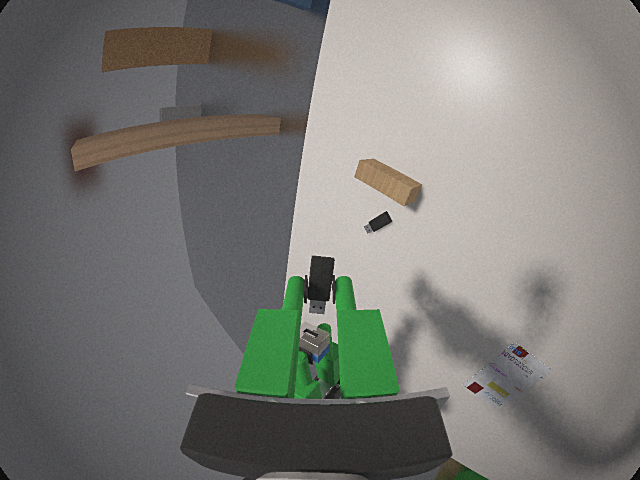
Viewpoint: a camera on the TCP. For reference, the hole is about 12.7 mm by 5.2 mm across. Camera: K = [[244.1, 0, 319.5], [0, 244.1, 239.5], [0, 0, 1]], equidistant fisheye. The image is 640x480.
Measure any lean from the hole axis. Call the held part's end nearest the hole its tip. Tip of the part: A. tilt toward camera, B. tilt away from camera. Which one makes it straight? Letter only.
B
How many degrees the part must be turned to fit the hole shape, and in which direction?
33° clockwise
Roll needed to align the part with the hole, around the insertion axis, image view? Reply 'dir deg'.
cw 33
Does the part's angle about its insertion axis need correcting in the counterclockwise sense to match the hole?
No.
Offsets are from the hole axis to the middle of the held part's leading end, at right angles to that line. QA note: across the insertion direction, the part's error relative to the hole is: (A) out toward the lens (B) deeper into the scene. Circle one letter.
B
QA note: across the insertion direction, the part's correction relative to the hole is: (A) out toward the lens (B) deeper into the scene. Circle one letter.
A
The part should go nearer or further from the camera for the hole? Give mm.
Nearer, 3 mm.
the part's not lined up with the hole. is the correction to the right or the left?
to the left
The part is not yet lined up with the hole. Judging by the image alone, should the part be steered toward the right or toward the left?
Toward the left
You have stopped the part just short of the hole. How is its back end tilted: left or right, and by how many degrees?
Right, 7°
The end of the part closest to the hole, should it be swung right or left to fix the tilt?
It should be swung right.
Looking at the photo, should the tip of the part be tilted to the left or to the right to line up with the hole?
To the right.
